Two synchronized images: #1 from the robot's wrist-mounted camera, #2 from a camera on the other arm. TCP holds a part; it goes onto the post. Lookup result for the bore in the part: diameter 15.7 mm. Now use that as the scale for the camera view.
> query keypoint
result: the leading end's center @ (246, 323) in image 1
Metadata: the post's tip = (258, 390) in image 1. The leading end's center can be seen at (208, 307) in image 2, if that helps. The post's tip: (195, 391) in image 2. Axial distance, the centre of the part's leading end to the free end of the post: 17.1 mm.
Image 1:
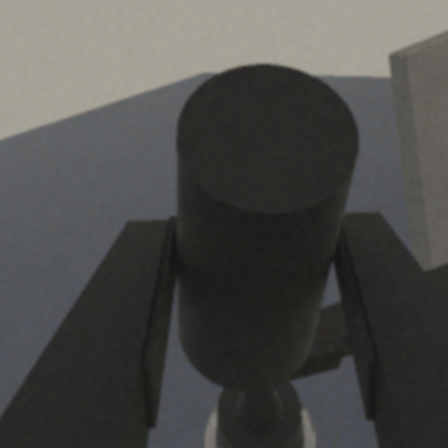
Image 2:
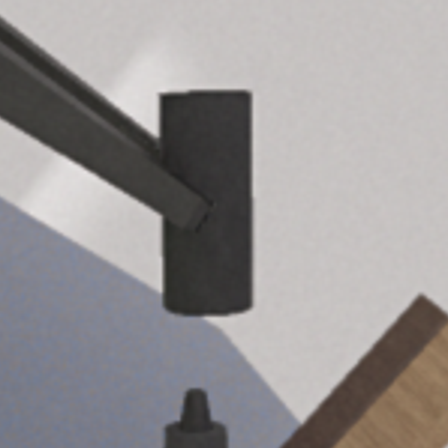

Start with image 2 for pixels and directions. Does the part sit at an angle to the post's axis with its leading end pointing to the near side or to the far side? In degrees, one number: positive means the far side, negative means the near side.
4

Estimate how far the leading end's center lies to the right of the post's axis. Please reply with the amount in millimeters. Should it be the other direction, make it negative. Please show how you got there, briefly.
Leading end at (208, 307), post at (195, 391)
Gap along the axis ≈ 17.1 mm
Pushed straight on, it lands at (208, 390)
Its miss has a component of 12.4 px right
Scale that way ≈ 4.91 px/mm
Offset = 12.4 / 4.91 = 2.5 mm
So: 2.5

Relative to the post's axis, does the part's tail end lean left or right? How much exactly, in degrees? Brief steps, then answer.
Leading end at (208, 307)
30 mm back along its center line: (205, 158)
If it were straight, that would be at (208, 158)
The difference has a component of 3.0 px left
At about 5.09 px/mm, that's 3.0 / 5.09 = 0.6 mm
Its tail end leans asin(0.6 / 30) = 1° that way, so its leading end points right
So: left, 1°

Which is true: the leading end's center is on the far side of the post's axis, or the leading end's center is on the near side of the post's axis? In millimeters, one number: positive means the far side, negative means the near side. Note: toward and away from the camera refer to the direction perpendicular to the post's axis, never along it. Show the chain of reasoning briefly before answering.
Image 2: leading end at (208, 307), post at (195, 391)
Image 1: leading end at (246, 323), post at (258, 390)
Let g be the gap along the axis, d the offset away from image 2's camera, and s the offset to the right in image 2
s ≈ 2.5 mm
In image 2 it looks 16.8 mm out along the axis: 0.97 g + 0.24 d = 16.8
In image 1 it looks -1.4 mm across the axis (right is positive): -0.97 d - 0.25 s = -1.4
Solving: g = 17.1 mm, d = 0.8 mm
So: 0.8
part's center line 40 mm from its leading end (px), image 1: (266, 147)
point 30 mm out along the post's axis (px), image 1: (255, 293)
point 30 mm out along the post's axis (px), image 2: (196, 244)
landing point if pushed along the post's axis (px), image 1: (248, 375)
